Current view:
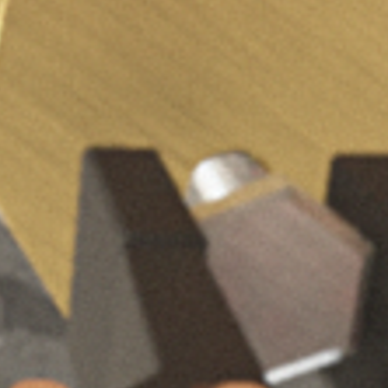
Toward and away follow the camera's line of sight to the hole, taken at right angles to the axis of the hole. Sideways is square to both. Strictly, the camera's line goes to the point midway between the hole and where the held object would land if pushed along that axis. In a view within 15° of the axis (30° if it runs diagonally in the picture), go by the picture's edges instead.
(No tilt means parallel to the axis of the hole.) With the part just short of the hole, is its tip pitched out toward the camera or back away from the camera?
Back away from the camera
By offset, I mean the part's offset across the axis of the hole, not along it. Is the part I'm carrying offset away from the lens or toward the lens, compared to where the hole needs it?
It's offset toward the lens.
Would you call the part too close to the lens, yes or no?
Yes
